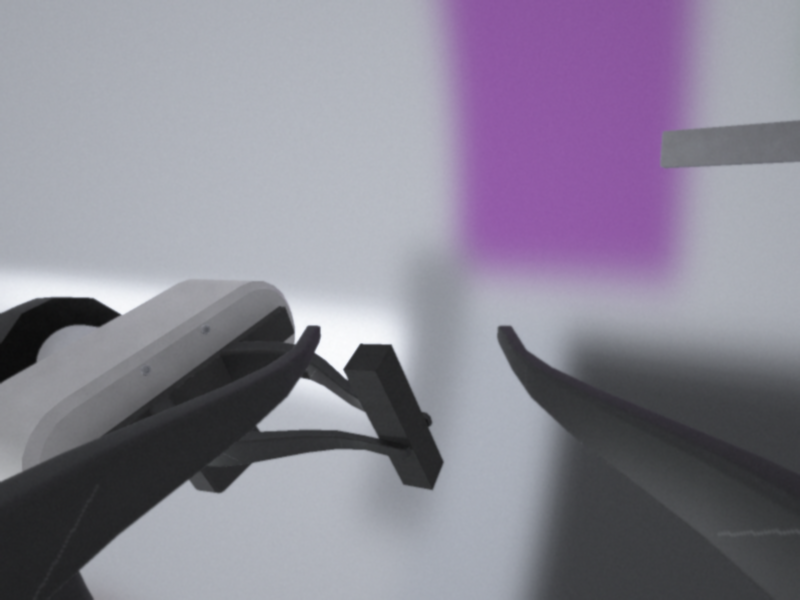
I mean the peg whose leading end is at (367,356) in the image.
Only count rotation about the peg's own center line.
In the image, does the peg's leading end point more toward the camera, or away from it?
Toward
